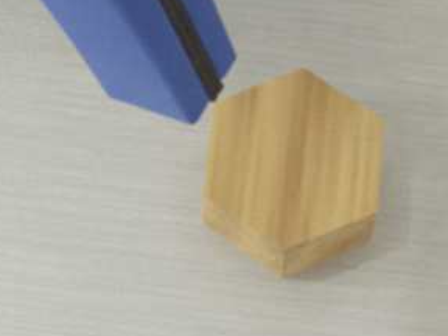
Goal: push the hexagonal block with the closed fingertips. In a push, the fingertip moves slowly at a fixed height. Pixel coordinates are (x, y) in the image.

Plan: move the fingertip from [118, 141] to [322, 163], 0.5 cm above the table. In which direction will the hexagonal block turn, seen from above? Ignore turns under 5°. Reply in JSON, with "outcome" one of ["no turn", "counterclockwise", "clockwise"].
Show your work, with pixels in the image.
In the image, it goes mostly right.
The center of mass is at [292, 172]. Projected to the push's height, it's at [291, 178].
The push's line passes above the center of mass.
Pushing right, above the center of mass, turns it clockwise.
Answer: {"outcome": "clockwise"}
